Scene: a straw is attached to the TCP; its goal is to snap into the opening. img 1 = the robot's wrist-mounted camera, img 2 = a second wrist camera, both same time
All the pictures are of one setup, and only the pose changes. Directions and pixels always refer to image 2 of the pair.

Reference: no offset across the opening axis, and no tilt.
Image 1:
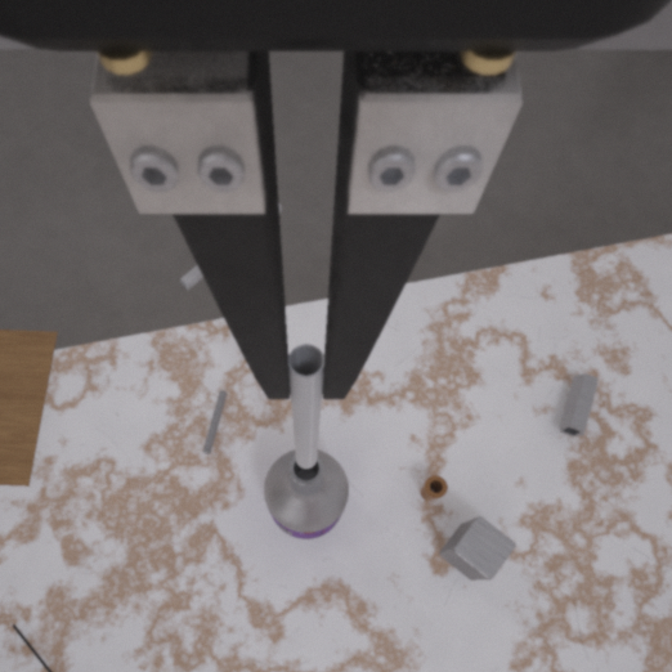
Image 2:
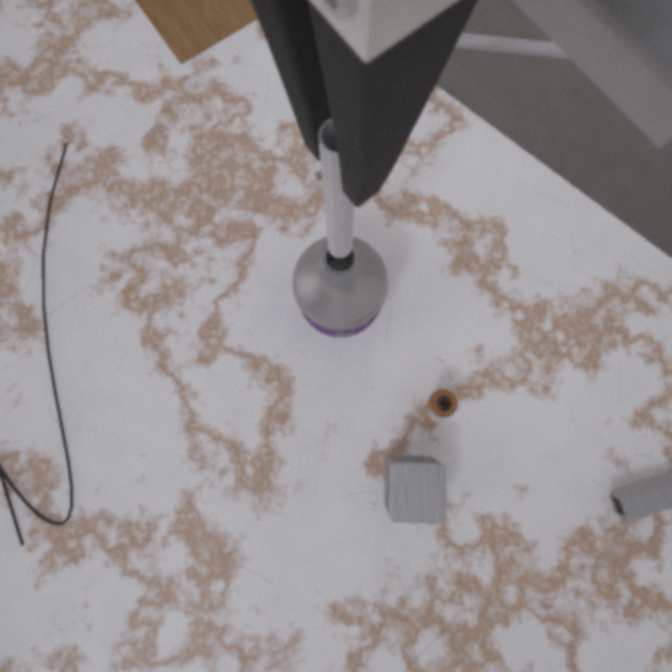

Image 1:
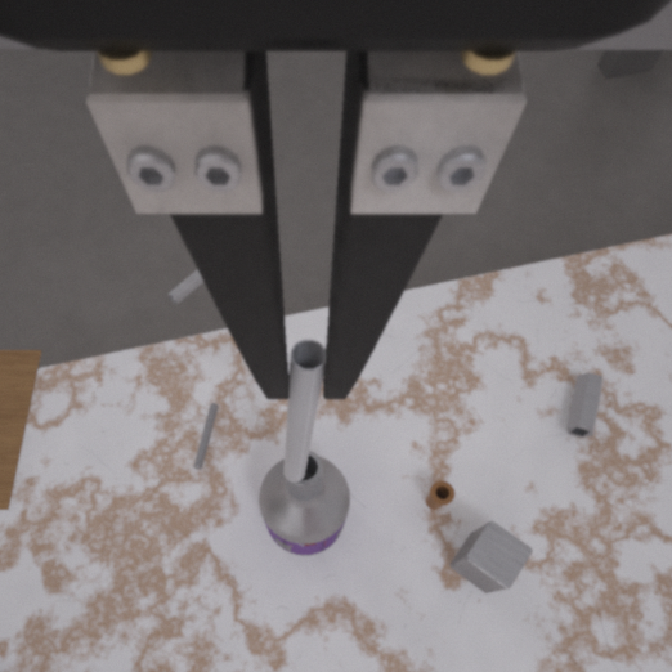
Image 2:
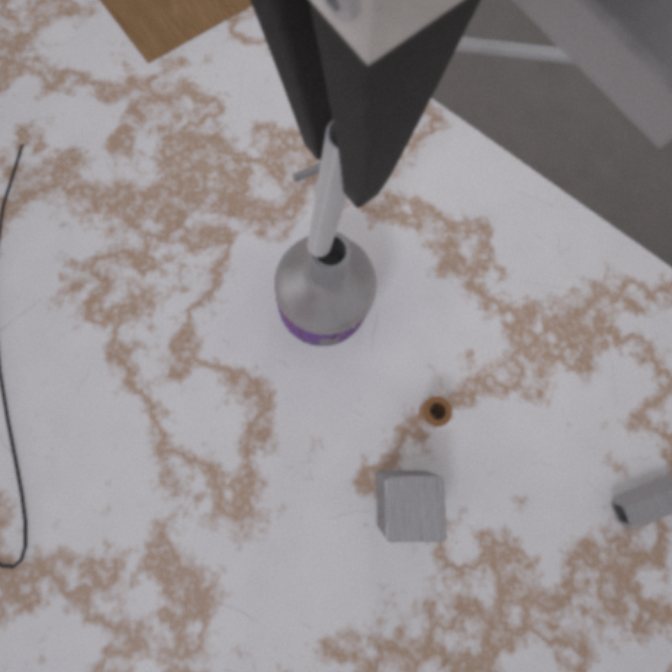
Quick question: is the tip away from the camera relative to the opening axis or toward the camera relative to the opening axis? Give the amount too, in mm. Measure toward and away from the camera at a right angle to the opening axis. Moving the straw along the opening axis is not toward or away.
1.4 mm away
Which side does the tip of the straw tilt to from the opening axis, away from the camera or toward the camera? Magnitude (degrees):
3° away
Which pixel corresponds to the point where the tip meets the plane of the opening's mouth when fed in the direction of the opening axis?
(319, 246)

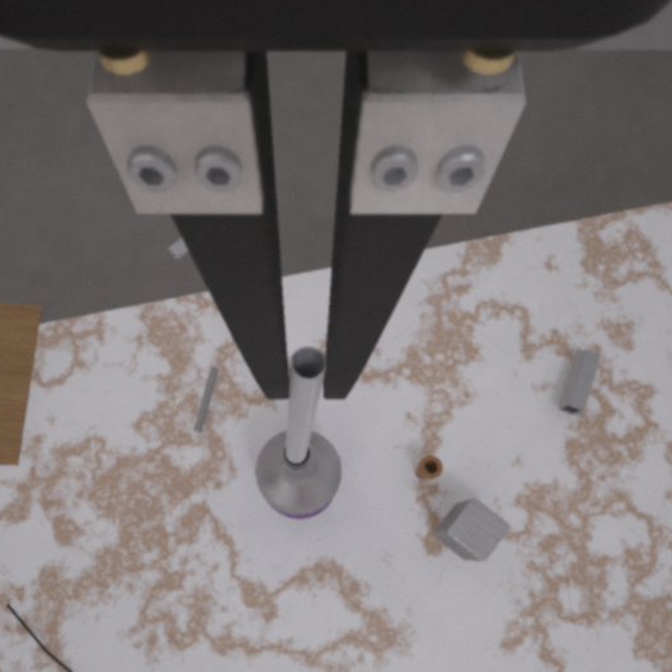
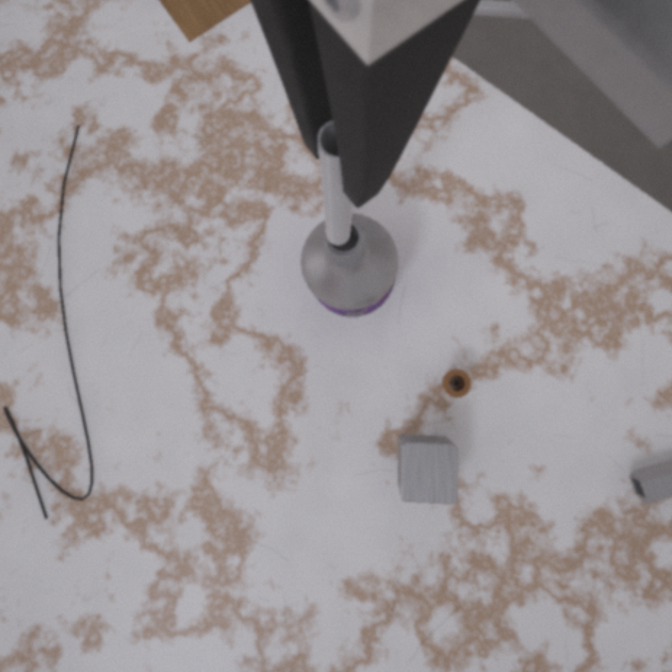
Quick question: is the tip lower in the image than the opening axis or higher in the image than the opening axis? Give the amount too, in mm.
1.4 mm lower
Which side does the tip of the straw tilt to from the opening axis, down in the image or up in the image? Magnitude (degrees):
1° up
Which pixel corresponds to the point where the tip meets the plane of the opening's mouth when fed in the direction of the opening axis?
(339, 239)

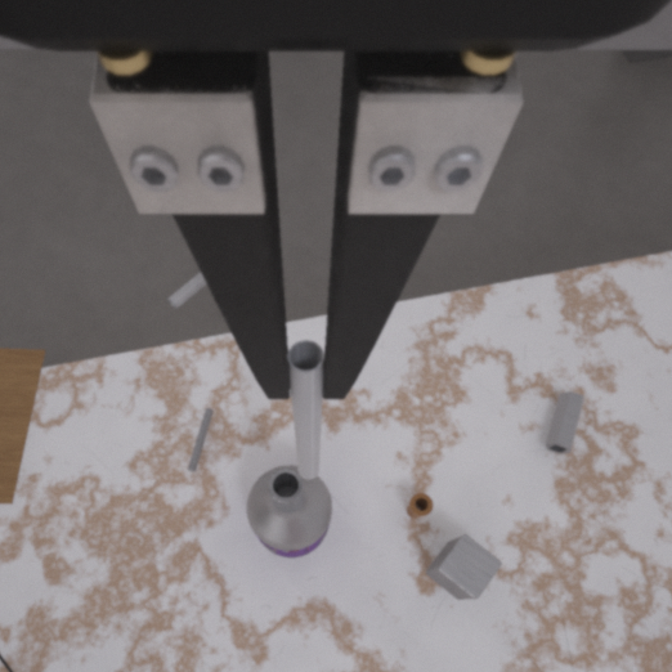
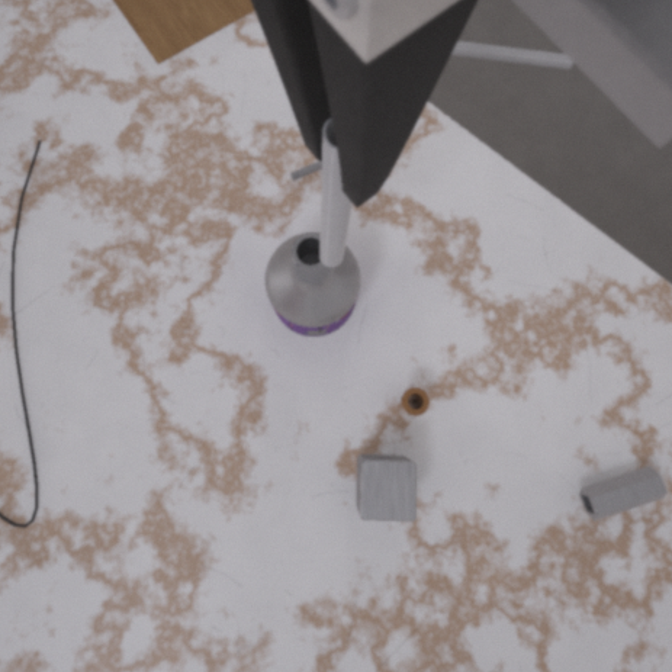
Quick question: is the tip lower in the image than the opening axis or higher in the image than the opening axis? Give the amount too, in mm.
7.9 mm lower
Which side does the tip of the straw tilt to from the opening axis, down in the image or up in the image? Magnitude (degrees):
1° down
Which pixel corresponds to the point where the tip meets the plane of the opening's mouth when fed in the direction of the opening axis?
(330, 267)
